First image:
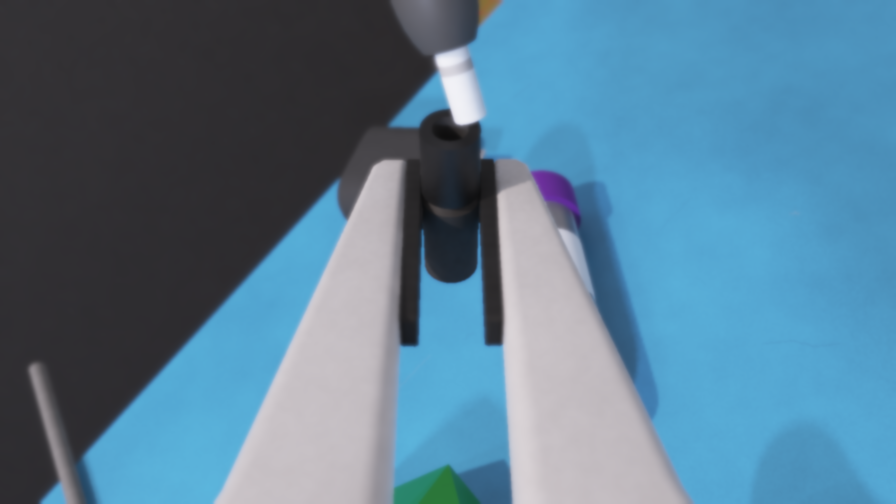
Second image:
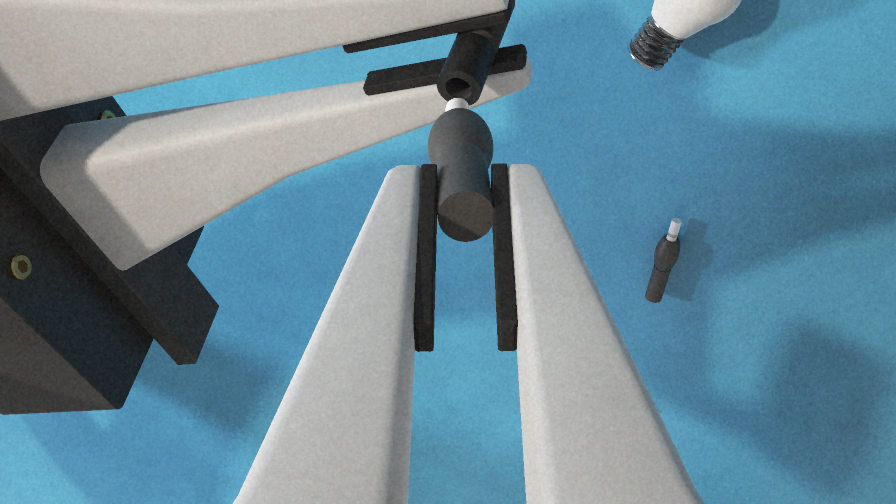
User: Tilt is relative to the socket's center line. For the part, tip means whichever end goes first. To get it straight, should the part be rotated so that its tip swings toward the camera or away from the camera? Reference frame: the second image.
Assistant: Toward the camera
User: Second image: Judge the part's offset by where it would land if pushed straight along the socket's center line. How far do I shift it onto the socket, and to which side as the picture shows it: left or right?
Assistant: 1.0 mm to the left
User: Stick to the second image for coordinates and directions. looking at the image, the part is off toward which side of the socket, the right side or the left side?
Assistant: the right side
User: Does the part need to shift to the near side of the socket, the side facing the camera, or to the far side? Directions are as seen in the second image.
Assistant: near
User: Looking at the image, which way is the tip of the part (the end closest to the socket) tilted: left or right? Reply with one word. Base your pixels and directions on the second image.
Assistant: left
